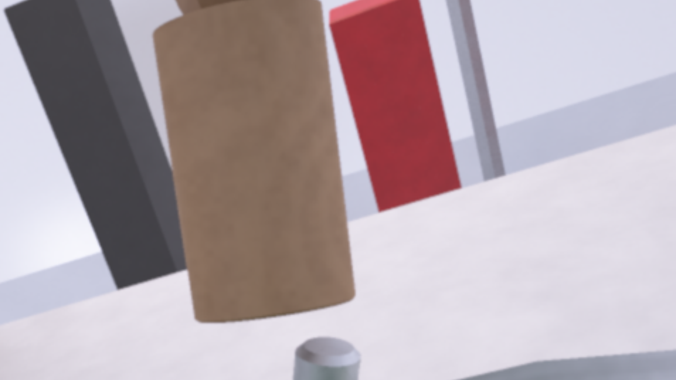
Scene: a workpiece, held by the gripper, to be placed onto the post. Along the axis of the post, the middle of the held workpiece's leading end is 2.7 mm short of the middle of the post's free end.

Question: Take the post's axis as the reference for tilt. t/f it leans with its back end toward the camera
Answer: false
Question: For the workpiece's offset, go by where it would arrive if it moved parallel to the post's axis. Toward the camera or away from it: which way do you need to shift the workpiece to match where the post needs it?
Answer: Toward
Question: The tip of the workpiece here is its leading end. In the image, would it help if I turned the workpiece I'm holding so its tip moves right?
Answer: No
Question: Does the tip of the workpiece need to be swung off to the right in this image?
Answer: No.
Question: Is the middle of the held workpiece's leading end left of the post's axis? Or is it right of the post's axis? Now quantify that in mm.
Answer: 4.9 mm left
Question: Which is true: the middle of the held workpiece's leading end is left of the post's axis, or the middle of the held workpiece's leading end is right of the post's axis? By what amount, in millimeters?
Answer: 4.9 mm left
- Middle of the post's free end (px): (328, 346)
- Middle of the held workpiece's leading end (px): (274, 309)
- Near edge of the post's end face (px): (328, 355)
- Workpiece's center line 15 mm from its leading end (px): (251, 133)
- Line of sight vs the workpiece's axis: 85 degrees
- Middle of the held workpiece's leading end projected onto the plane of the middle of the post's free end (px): (272, 338)
